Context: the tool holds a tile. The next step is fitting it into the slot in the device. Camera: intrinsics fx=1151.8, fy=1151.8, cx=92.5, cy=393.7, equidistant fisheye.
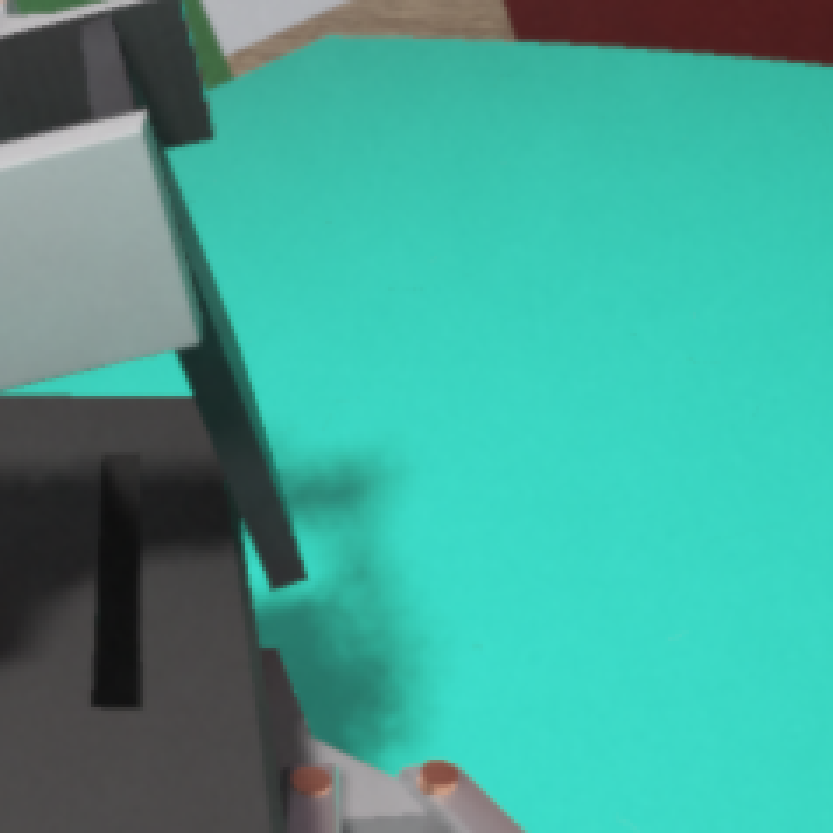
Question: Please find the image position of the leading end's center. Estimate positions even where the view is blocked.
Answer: [255, 454]
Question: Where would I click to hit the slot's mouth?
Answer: [119, 560]
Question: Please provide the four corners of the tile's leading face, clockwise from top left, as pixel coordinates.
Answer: [213, 359], [241, 349], [309, 580], [271, 592]
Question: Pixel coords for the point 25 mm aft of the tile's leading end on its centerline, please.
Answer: [193, 292]
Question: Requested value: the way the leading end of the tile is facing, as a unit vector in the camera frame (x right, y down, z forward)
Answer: [0.36, 0.78, 0.50]
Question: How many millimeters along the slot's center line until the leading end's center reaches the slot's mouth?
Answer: 4 mm
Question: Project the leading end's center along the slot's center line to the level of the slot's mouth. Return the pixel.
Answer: [253, 482]
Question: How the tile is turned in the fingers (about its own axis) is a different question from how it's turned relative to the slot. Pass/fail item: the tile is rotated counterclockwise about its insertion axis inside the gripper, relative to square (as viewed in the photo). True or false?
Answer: True
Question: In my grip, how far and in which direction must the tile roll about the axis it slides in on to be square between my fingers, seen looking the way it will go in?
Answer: 8.1° clockwise
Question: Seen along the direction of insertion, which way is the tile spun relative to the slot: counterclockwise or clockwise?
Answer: It's spun counterclockwise.
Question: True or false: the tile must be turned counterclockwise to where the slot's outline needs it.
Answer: False
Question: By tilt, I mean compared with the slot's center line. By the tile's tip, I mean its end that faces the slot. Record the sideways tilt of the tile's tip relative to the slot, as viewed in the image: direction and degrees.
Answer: Right, 20.5°
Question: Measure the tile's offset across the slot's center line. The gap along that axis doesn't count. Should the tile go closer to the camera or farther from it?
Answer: Closer
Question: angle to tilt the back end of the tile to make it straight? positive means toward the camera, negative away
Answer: -9.4°
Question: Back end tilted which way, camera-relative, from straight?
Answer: Toward the camera.
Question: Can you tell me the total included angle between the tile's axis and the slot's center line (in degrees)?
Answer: 22.4
